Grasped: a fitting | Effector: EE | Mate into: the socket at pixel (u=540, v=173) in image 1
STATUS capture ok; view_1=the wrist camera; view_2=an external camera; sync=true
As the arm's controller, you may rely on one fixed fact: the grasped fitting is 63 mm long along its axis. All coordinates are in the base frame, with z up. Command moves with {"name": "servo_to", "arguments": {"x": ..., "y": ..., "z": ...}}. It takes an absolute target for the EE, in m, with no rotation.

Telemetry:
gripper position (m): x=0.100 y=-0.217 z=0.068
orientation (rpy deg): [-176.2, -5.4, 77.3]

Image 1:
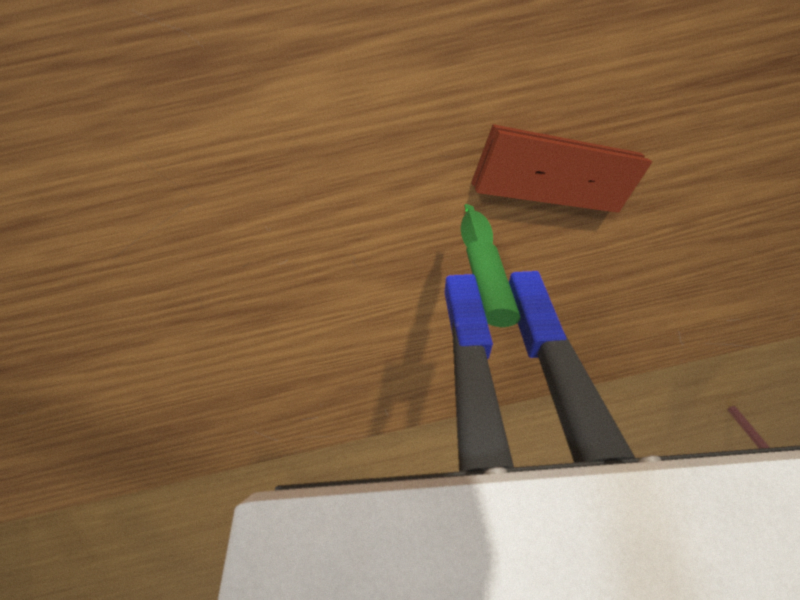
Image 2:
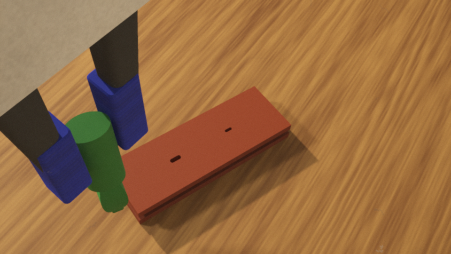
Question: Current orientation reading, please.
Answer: [-176.2, -5.4, 77.3]
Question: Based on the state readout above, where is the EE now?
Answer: x=0.100 y=-0.217 z=0.068
